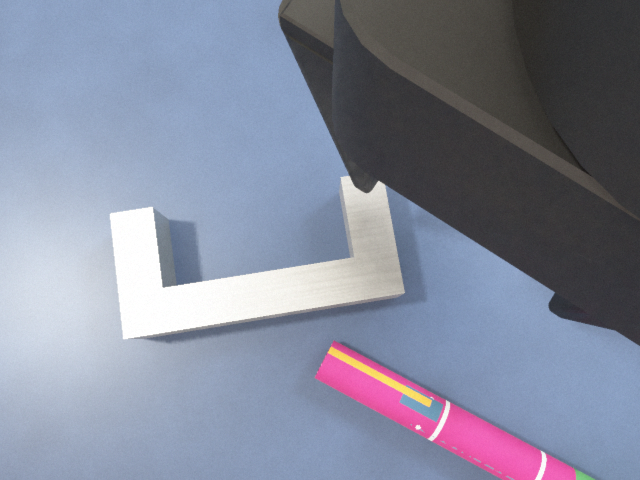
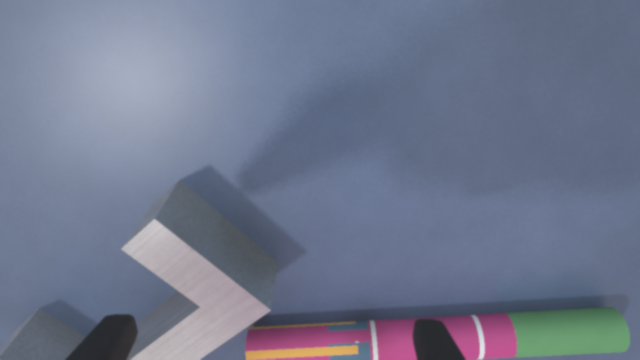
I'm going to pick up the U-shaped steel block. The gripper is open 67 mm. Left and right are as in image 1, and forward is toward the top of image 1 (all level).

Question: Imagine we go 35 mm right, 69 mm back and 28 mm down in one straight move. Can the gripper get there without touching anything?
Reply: Yes.
